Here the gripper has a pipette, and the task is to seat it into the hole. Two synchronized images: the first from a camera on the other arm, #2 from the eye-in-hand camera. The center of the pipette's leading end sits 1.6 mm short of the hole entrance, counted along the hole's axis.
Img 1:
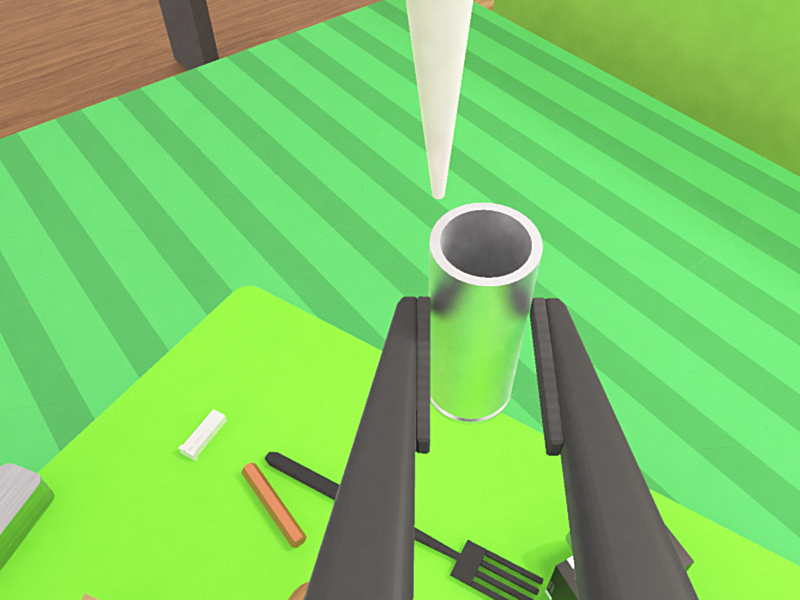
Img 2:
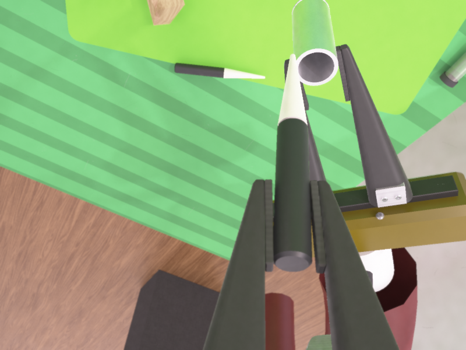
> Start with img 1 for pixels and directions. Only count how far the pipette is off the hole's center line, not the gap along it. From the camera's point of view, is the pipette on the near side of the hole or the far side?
The far side.
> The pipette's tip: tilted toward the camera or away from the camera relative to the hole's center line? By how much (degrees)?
0 degrees
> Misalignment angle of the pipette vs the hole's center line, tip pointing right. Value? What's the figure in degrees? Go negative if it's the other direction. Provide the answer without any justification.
1
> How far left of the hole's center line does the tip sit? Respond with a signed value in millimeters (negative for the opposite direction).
9.2
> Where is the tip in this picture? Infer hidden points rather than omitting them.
x=438, y=194
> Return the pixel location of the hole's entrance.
x=485, y=242
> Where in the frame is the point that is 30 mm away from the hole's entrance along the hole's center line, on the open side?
x=503, y=100
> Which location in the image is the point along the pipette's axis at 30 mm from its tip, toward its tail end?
x=439, y=48
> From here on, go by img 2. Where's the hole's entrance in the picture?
x=316, y=67
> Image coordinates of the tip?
x=292, y=56
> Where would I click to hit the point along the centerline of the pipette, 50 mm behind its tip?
x=292, y=135
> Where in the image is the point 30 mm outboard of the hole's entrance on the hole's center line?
x=320, y=111
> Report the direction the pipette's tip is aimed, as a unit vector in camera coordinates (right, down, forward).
[0.10, -0.76, 0.64]
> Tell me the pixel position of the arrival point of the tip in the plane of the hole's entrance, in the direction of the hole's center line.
x=292, y=53
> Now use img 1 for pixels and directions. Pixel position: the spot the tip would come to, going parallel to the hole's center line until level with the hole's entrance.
x=438, y=201
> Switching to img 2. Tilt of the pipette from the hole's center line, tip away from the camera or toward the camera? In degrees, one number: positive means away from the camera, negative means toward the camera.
0
